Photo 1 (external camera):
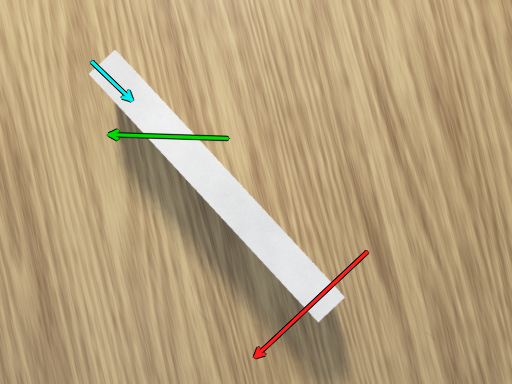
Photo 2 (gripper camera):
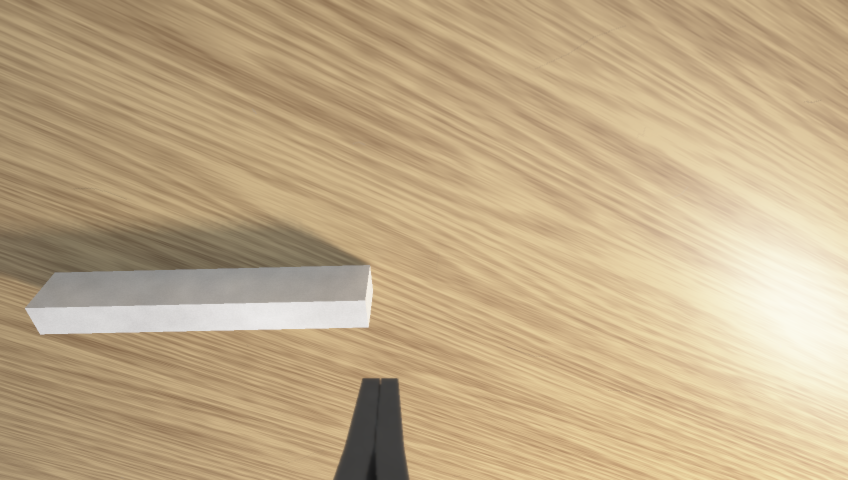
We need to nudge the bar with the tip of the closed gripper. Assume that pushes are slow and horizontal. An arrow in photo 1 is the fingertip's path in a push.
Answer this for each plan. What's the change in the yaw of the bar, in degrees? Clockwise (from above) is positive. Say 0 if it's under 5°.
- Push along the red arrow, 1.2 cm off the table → 30
